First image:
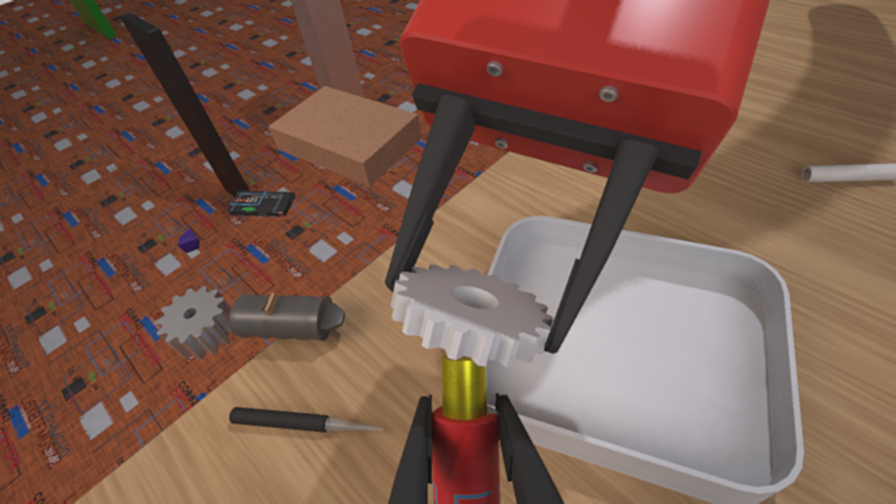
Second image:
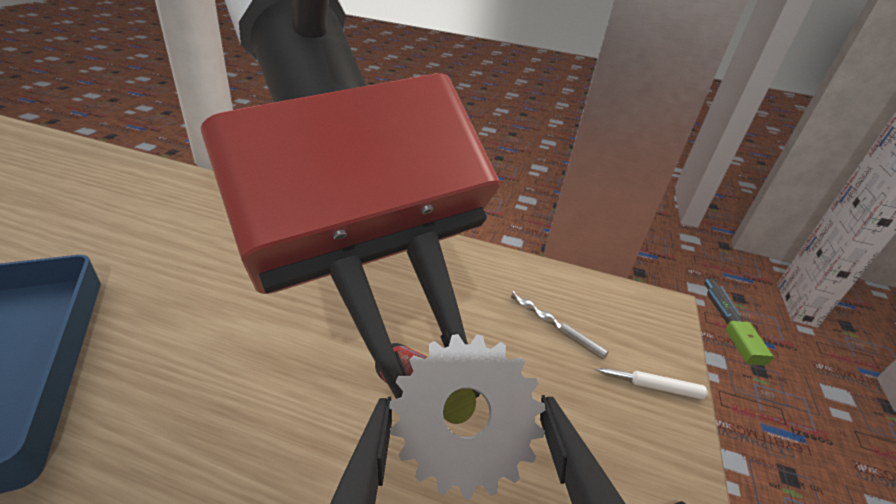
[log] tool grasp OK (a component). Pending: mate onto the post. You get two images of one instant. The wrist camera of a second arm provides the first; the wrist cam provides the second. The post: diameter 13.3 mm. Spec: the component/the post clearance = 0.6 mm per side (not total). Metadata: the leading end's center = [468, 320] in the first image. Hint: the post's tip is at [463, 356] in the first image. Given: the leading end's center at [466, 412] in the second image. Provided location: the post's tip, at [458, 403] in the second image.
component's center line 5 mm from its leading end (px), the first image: [472, 305]
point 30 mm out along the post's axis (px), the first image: [461, 254]
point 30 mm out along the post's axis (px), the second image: [498, 429]
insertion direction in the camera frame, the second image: [-0.35, 0.06, 0.94]
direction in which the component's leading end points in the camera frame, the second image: [-0.01, 0.30, 0.95]
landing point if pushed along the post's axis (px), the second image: [453, 404]
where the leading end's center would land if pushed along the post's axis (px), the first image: [468, 356]

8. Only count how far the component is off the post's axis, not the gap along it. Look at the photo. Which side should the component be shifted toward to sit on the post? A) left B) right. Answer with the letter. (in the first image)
A

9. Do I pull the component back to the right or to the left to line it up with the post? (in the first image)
left

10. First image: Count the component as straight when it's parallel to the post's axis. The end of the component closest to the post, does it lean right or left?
It leans left.

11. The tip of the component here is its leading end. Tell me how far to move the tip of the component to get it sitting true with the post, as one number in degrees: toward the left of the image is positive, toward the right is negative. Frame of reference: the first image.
-14.6°

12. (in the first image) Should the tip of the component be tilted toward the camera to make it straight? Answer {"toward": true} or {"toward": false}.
{"toward": true}

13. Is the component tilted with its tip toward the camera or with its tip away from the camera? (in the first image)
It's tilted 19.5° with its tip away from the camera.
